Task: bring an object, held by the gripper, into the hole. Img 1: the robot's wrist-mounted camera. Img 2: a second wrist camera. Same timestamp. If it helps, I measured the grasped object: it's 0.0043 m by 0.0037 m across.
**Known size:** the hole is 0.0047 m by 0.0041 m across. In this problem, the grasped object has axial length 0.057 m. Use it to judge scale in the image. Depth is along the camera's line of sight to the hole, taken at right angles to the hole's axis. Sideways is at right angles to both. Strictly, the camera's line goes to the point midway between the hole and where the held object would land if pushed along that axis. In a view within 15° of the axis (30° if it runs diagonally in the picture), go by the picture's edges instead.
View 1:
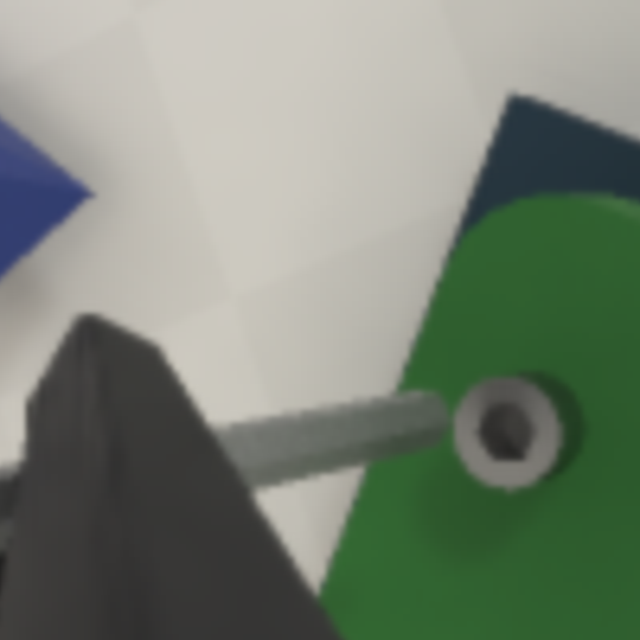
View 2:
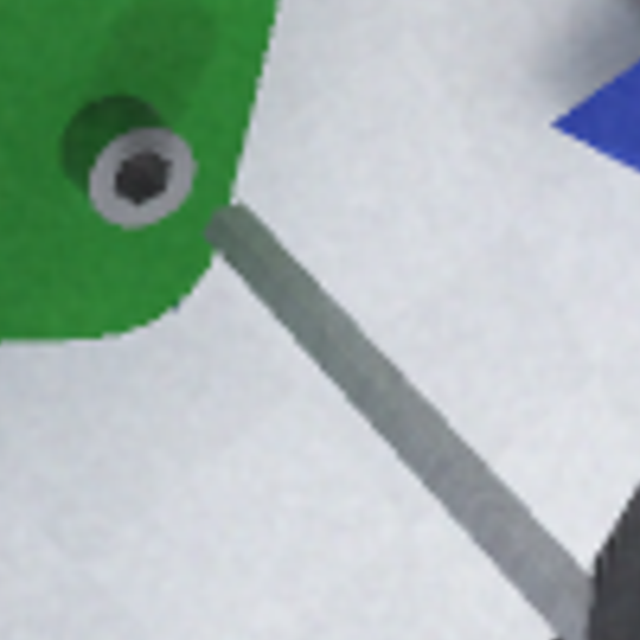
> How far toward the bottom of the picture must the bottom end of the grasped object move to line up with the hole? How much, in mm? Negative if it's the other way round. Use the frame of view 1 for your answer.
2.2
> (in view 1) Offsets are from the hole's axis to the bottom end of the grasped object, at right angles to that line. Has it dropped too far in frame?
No
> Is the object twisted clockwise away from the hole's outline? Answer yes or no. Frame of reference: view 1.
Yes
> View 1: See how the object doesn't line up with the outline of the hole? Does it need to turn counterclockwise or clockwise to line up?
counterclockwise
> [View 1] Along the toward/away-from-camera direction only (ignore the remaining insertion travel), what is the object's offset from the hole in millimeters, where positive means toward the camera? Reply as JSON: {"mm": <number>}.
{"mm": -2.8}
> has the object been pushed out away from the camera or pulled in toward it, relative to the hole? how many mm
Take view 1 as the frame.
pushed out away from the camera, 2.8 mm
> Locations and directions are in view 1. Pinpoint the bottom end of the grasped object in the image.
x=426, y=418
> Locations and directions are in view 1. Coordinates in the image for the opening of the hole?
x=505, y=432
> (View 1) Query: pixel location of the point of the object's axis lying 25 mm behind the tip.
x=257, y=454
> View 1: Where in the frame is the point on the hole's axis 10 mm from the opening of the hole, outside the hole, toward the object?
x=451, y=445
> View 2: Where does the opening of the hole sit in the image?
x=142, y=178
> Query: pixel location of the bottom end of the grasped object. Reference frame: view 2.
x=228, y=225
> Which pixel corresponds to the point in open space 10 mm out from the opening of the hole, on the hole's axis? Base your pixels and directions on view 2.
x=204, y=248
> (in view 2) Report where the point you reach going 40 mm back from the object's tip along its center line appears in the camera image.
x=534, y=562
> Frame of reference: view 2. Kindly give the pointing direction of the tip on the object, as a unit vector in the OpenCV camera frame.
[-0.59, -0.58, 0.57]
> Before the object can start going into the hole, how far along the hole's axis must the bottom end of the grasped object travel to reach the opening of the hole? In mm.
6.7 mm
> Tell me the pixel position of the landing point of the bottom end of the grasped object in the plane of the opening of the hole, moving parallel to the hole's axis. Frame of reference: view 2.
x=187, y=179
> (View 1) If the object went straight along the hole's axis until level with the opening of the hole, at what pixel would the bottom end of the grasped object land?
x=463, y=410
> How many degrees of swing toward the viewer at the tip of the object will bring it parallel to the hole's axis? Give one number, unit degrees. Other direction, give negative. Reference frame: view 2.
0
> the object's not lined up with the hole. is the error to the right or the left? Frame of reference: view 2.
to the right
